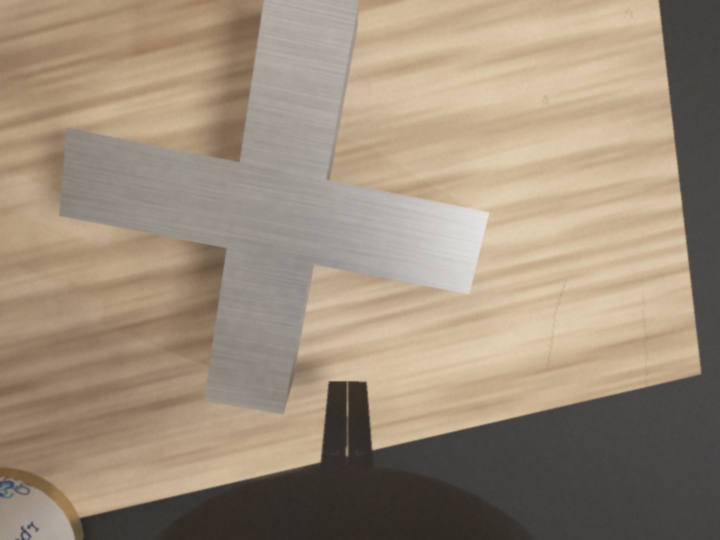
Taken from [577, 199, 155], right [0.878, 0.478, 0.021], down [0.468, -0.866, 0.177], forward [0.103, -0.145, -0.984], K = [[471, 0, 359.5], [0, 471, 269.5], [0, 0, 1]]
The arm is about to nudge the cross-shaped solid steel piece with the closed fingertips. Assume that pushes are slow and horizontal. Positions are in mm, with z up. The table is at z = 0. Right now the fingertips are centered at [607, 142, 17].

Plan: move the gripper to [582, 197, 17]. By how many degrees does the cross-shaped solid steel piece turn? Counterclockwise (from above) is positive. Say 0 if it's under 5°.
21
